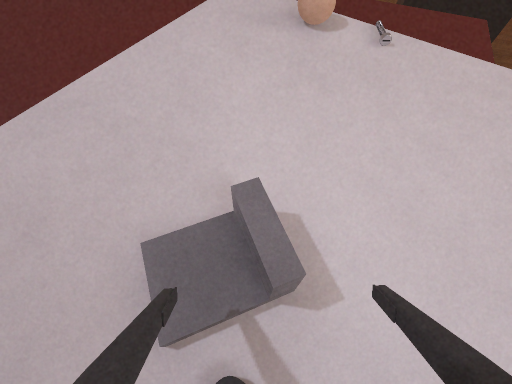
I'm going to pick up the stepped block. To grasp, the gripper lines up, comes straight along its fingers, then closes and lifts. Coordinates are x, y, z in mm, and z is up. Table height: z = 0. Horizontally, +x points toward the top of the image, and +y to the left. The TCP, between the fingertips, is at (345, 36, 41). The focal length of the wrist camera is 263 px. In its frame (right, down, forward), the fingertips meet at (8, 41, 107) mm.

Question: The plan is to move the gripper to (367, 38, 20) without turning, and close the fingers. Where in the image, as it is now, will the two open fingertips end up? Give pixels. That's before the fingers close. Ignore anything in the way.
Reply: (189, 256) and (342, 254)

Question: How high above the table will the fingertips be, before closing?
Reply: 20 mm

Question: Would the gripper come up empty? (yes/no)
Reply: no
